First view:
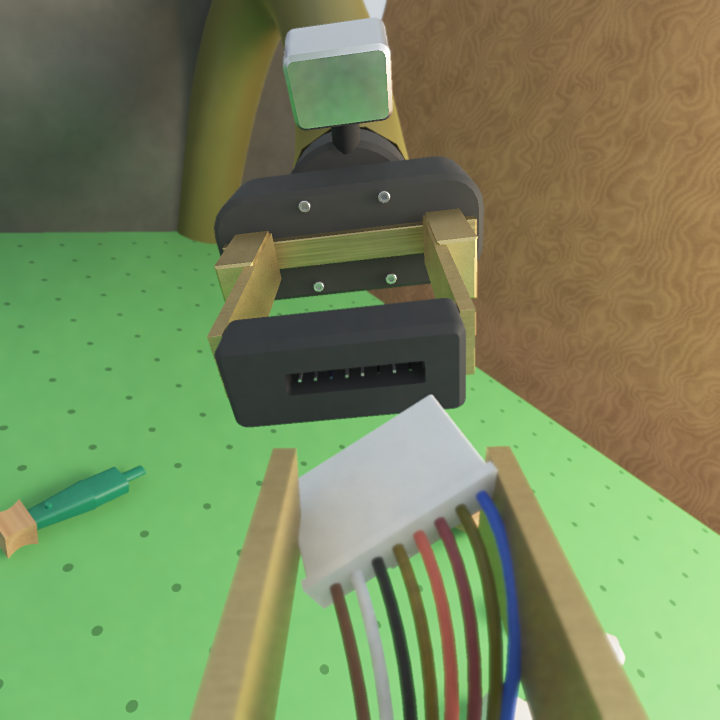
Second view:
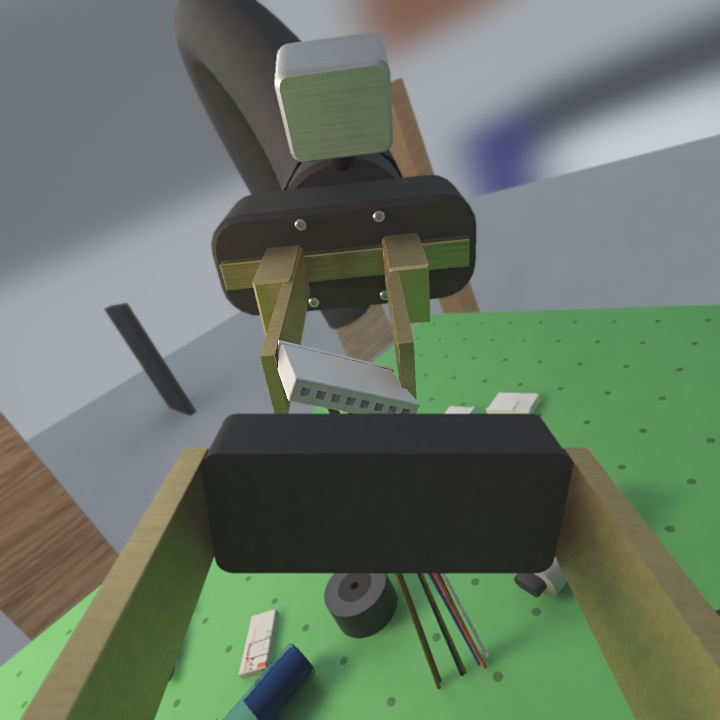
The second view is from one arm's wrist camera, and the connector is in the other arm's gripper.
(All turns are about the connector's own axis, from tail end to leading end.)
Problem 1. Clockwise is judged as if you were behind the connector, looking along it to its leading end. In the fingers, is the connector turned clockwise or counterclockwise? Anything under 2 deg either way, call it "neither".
counterclockwise

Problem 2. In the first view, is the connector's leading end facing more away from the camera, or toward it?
away
